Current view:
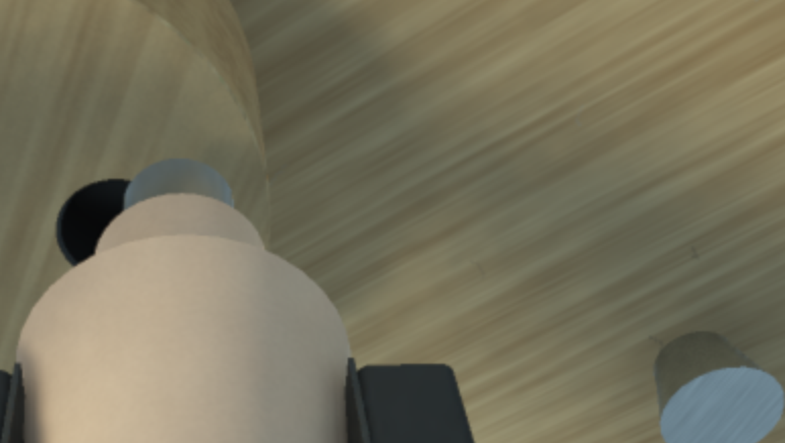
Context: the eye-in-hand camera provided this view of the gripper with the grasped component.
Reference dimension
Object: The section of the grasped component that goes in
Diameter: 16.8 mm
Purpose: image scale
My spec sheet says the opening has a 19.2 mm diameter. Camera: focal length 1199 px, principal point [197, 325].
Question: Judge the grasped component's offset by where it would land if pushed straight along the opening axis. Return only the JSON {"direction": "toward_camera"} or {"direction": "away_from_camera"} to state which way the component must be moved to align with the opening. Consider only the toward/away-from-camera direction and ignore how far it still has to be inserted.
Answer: {"direction": "away_from_camera"}

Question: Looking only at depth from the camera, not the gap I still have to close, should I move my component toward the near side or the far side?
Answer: Toward the far side.

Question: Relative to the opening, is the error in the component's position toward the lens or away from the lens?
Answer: Toward the lens

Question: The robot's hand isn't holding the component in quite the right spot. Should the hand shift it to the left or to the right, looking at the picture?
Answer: It should shift it to the left.

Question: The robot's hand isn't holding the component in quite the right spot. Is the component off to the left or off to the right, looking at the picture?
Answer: It's off to the right.

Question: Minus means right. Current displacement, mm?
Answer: -9 mm
